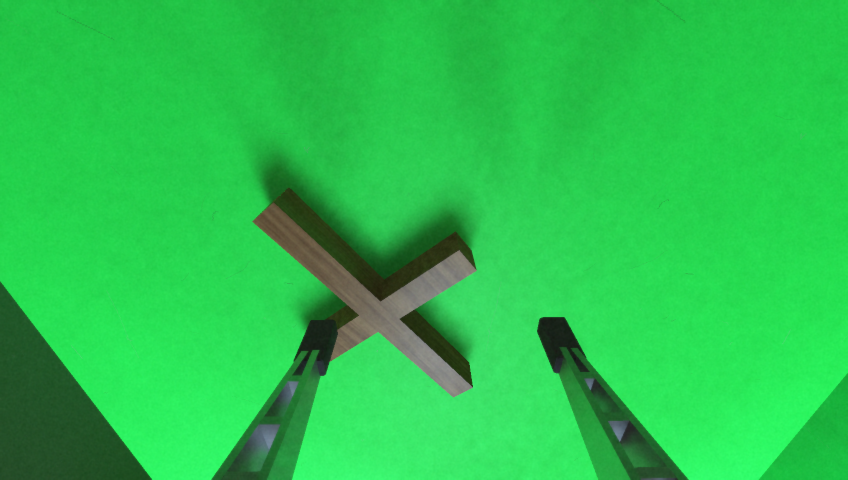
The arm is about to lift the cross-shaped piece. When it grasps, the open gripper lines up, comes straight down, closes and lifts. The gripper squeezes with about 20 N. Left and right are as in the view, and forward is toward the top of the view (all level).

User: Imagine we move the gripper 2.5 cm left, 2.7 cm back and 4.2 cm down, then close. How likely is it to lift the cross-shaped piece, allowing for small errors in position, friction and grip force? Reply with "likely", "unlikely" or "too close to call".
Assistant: likely
